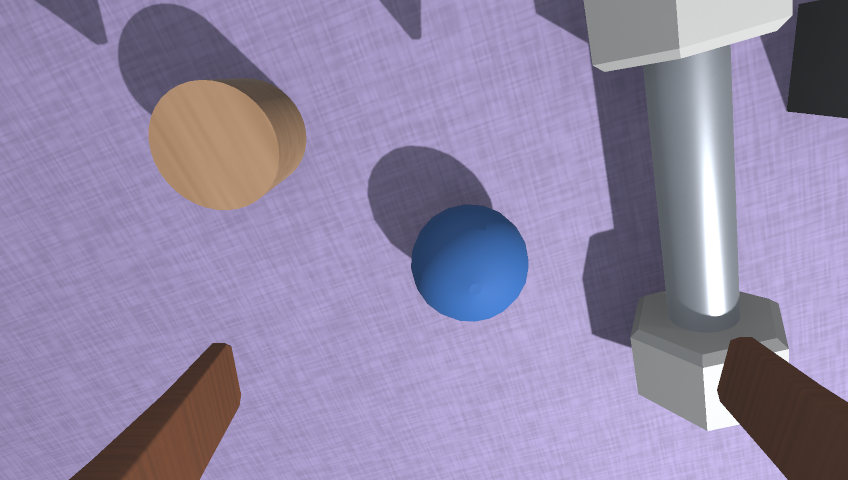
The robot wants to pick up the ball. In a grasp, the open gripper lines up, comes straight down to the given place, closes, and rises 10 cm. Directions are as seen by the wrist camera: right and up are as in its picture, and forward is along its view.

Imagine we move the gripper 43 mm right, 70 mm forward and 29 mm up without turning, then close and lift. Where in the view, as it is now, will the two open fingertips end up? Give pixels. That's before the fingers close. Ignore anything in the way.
(439, 232) and (713, 228)

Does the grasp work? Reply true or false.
false

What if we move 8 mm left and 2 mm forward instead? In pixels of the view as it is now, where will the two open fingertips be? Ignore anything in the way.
(199, 369) and (678, 363)
